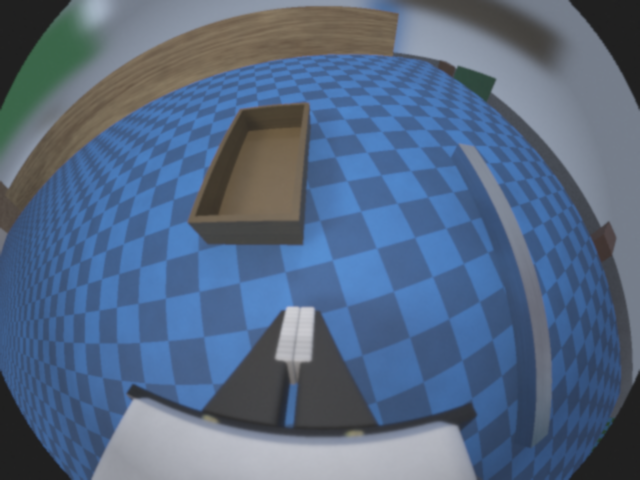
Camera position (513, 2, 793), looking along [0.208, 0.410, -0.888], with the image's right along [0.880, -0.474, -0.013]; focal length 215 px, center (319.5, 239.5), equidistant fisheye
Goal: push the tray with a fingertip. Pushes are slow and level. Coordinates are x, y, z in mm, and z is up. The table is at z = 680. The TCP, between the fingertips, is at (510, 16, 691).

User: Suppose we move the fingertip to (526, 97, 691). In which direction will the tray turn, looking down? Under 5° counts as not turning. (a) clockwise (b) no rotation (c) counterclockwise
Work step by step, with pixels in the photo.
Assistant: The push goes from (301, 320) to (268, 189).
In the photo, it goes mostly up.
The center of mass is at (263, 163).
The push's line passes through the center of mass.
Pushing up, through the center of mass, slides it with almost no turn.
Answer: b
